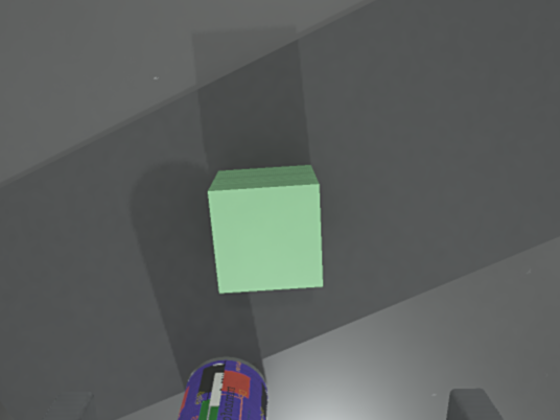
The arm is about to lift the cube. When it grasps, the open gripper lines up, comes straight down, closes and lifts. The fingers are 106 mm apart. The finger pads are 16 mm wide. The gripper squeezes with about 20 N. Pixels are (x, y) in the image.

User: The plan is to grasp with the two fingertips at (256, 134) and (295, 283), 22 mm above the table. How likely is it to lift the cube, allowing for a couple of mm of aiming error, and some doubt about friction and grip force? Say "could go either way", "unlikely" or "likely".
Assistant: likely
